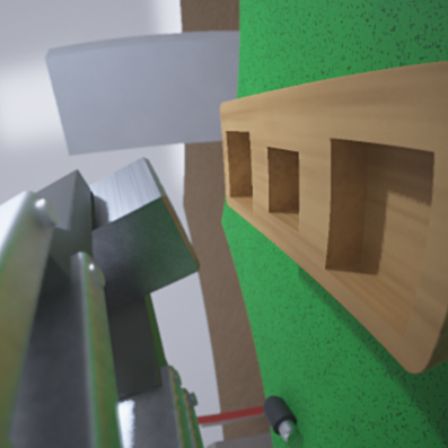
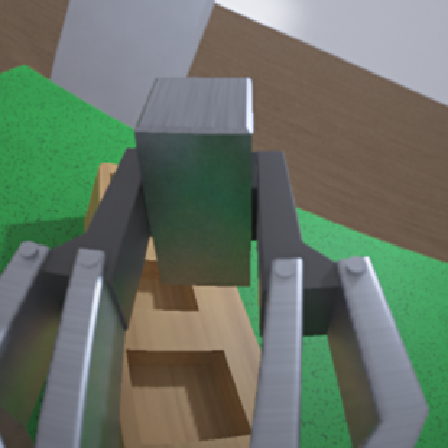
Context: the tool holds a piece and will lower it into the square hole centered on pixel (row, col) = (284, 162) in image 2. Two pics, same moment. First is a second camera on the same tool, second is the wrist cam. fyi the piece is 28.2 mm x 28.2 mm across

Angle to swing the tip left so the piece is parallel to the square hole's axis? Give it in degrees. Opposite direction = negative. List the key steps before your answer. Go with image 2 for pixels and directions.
Tip at [208, 256]
50 mm back along its center line: [200, 140]
If it were straight, that would be at [266, 143]
The difference has a component of 60.7 px left
At about 3.55 px/mm, that's 60.7 / 3.55 = 17.1 mm
Its rear end leans asin(17.1 / 50) = 20° that way, so its tip points right
Final answer: 20
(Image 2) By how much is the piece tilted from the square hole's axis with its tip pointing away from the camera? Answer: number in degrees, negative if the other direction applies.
10
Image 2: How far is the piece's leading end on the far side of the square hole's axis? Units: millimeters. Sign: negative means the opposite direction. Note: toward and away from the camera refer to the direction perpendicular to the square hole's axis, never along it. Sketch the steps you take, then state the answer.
Image 2: tip at [208, 256], square hole at [162, 284]
Image 1: tip at [174, 209], square hole at [282, 186]
Let g be the gap along the axis, d the offset away from image 2's camera, and s the offset to the right in image 2
s ≈ 11.1 mm
In image 2 it looks 15.9 mm out along the axis: 0.65 g + 0.76 d - 0.03 s = 15.9
In image 1 it looks 33.0 mm out along the axis: 0.9 g + 0.32 d - 0.29 s = 33.0
Solving: g = 46.9 mm, d = -18.8 mm
Final answer: -18.8
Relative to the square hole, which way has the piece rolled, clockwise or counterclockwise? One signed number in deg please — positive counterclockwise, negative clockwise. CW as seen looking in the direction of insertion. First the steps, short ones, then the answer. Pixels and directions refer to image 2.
Across its tip, its midline runs from [171, 254] to [246, 256]
Matched to the square hole, that would run from [171, 262] to [245, 248]
So it's rolled about 17° clockwise
Final answer: -17
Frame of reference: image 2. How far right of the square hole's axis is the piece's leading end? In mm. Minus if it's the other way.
11.1
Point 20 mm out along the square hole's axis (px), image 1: [235, 190]
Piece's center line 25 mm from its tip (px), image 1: [102, 245]
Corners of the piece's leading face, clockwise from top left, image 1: [148, 159], [179, 219], [200, 264], [166, 195]
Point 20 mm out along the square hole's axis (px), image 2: [174, 257]
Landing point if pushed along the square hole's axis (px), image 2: [171, 324]
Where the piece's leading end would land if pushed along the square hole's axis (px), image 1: [309, 196]
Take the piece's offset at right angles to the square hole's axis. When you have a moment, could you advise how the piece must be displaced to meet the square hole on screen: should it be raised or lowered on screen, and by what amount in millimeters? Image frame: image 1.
Raised, 4.4 mm
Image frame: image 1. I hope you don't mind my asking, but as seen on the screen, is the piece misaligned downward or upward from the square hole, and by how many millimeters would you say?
Downward, 4.4 mm
